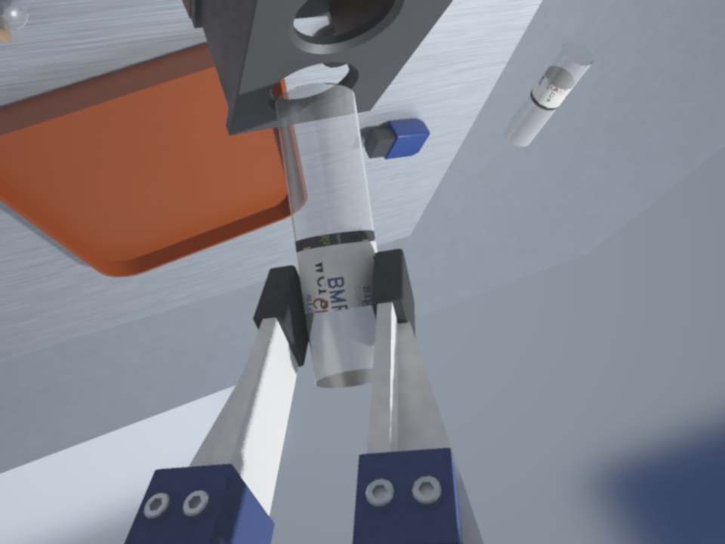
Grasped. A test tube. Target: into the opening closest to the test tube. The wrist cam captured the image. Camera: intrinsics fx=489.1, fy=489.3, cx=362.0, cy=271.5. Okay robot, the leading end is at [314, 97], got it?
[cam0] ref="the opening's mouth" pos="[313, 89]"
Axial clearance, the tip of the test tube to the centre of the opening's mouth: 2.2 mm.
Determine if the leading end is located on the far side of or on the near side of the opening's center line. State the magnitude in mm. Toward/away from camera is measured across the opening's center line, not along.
far side, 1.0 mm
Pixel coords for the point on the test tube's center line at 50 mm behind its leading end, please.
[337, 256]
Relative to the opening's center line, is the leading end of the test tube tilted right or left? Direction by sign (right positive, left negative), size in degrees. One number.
10
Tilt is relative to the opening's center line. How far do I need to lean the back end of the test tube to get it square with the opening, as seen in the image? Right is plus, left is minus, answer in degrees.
10°
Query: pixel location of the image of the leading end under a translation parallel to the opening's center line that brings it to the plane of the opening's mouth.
[312, 91]
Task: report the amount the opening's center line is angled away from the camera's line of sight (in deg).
66 degrees
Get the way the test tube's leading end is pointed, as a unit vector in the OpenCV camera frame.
[-0.14, -0.99, 0.01]
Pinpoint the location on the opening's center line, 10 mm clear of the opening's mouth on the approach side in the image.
[323, 119]
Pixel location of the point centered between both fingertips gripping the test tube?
[342, 285]
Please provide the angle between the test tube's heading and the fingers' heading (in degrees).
52 degrees
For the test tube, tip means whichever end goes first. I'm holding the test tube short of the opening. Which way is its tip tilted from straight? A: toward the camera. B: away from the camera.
A
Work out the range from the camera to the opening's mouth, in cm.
16.2 cm
